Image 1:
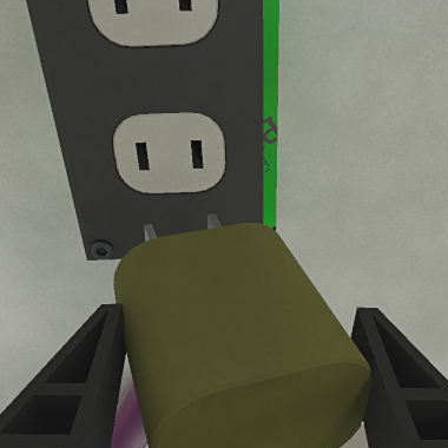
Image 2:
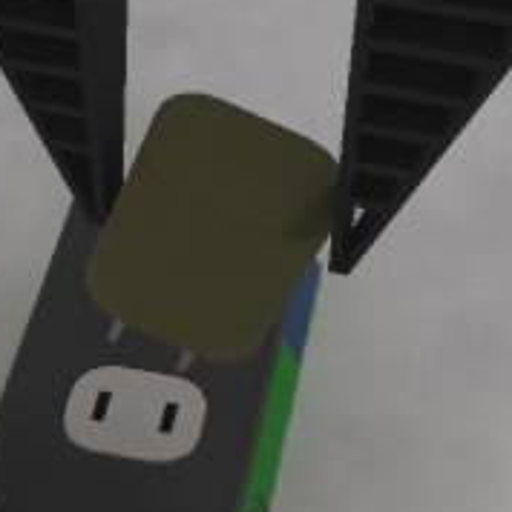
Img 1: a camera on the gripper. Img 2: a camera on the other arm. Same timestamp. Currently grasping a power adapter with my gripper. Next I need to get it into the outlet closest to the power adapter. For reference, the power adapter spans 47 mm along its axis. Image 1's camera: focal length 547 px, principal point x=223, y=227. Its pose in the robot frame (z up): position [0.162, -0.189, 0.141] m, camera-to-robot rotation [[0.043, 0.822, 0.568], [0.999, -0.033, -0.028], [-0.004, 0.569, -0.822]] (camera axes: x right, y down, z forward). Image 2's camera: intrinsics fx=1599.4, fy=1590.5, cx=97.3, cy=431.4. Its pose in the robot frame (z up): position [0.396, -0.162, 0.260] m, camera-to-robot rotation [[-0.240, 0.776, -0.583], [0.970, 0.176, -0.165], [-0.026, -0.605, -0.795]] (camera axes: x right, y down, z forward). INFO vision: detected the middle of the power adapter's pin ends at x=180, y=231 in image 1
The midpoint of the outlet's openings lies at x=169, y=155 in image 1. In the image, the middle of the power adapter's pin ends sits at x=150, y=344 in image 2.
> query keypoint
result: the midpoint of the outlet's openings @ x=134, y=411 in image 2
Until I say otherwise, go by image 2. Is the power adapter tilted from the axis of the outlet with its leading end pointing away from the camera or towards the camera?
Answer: Away

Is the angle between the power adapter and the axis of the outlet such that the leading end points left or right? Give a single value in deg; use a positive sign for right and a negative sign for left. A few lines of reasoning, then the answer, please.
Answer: Leading end at x=150, y=344
30 mm back along its center line: x=208, y=237
If it were straight, that would be at x=150, y=219
The difference has a component of 57.7 px right
At about 6.47 px/mm, that's 57.7 / 6.47 = 8.9 mm
Its tail end leans asin(8.9 / 30) = 17° that way, so its leading end points left
Answer: -17

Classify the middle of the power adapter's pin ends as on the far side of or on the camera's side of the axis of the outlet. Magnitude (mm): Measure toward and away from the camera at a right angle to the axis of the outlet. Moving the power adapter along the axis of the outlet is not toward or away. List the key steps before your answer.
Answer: Image 2: leading end at x=150, y=344, outlet at x=134, y=411
Image 1: leading end at x=180, y=231, outlet at x=169, y=155
Let g be the gap along the axis, d the offset away from image 2's camera, and s the offset to the right in image 2
s ≈ 2.7 mm
In image 2 it looks 11.5 mm out along the axis: 0.62 g + 0.79 d - 0.01 s = 11.5
In image 1 it looks 14.3 mm out along the axis: 0.47 g - 0.78 d - 0.42 s = 14.3
Solving: g = 24.8 mm, d = -4.9 mm
Answer: 4.9 mm to the camera's side

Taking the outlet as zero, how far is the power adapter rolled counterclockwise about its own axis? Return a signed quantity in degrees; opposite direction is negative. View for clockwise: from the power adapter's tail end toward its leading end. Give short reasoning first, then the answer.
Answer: Across its leading end, its midline runs from x=111, y=327 to x=188, y=360
Matched to the outlet, that would run from x=111, y=329 to x=188, y=358
So it's rolled about 3° clockwise
Answer: -3
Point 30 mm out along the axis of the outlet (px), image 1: x=156, y=229
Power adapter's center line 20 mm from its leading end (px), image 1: x=208, y=296
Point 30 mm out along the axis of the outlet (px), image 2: x=133, y=303
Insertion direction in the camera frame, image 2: [0.03, 0.61, 0.80]
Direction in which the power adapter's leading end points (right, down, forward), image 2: [-0.27, 0.51, 0.82]
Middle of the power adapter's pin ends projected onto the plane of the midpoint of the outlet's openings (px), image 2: x=149, y=432
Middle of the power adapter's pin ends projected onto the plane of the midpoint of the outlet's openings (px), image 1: x=187, y=170

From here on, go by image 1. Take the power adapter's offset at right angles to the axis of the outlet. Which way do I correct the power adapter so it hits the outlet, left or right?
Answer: left

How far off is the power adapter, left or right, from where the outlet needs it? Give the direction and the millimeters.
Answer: 4.6 mm right
